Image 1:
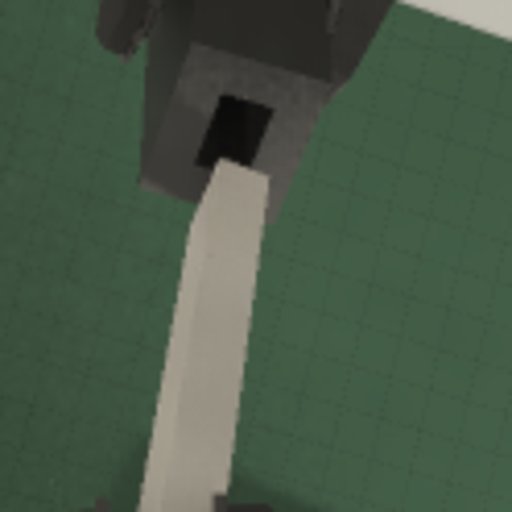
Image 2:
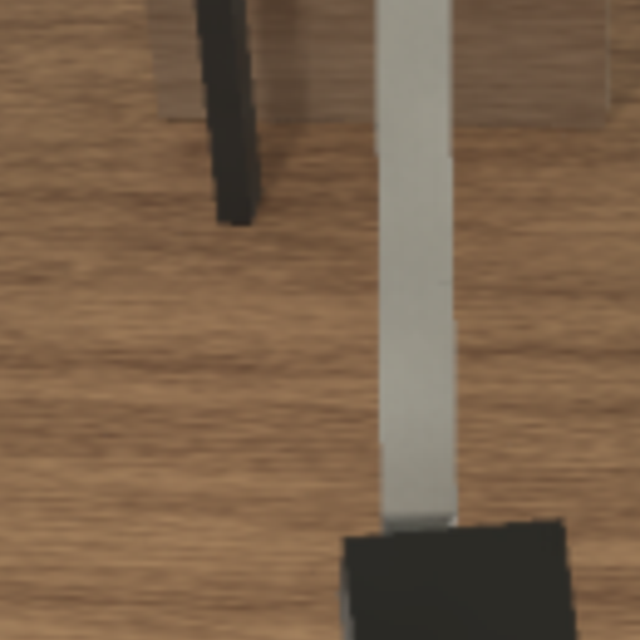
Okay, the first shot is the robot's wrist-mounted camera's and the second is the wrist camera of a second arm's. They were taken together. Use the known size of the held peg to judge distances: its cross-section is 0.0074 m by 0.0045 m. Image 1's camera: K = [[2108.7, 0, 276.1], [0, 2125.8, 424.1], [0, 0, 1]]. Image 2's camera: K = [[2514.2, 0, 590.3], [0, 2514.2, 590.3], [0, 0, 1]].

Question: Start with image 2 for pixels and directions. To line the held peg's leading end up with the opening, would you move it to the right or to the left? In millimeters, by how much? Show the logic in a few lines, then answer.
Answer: Leading end at (418, 534), opening at (446, 557)
Gap along the axis ≈ 2.6 mm
Pushed straight in, it lands at (423, 575)
Its miss has a component of 24.8 px to the left
Scale that way ≈ 16.72 px/mm
Offset = 24.8 / 16.72 = 1.5 mm
Final answer: Right, 1.5 mm
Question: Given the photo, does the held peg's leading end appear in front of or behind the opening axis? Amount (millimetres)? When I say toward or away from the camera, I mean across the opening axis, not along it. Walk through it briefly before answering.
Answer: Image 2: leading end at (418, 534), opening at (446, 557)
Image 1: leading end at (230, 198), opening at (234, 136)
Let g be the gap along the axis, d the offset away from image 2's camera, and s the offset to the right in image 2
s ≈ -1.5 mm
In image 2 it looks 1.6 mm out along the axis: 0.98 g - 0.22 d = 1.6
In image 1 it looks 5.2 mm out along the axis: 0.55 g + 0.77 d - 0.33 s = 5.2
Solving: g = 2.6 mm, d = 4.3 mm
Final answer: Behind, 4.3 mm
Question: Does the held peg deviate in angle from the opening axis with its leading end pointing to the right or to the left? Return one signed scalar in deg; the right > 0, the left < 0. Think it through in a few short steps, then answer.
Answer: Leading end at (418, 534)
30 mm back along its center line: (413, 74)
If it were straight, that would be at (368, 75)
The difference has a component of 44.1 px to the right
At about 15.81 px/mm, that's 44.1 / 15.81 = 2.8 mm
Its rear end leans asin(2.8 / 30) = 5° that way, so its leading end points to the left
Final answer: -5
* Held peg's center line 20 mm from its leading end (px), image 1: (208, 336)
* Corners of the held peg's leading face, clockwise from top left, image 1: (220, 155), (269, 174), (239, 240), (191, 222)
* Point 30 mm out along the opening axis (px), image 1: (234, 357)
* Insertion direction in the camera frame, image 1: [-0.02, -0.65, 0.76]
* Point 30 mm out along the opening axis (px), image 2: (393, 83)
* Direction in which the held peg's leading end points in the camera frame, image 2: [0.03, 0.98, -0.21]
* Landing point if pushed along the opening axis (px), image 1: (230, 181)
